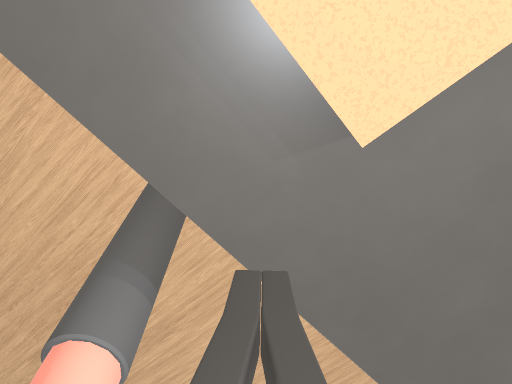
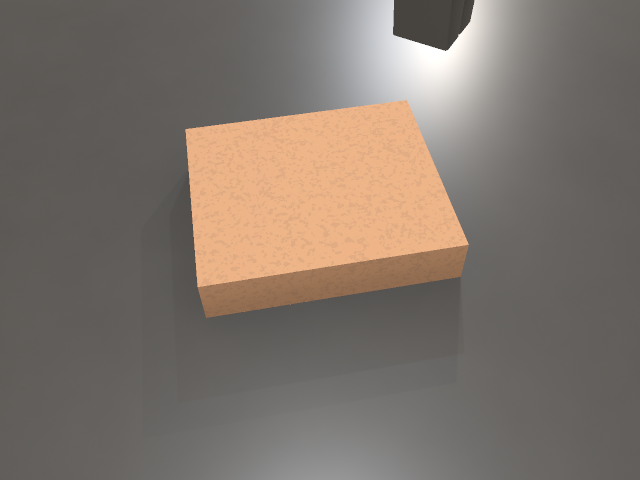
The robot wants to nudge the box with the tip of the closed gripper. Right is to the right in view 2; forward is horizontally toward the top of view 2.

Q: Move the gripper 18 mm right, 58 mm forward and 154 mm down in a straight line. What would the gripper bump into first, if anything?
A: Nothing
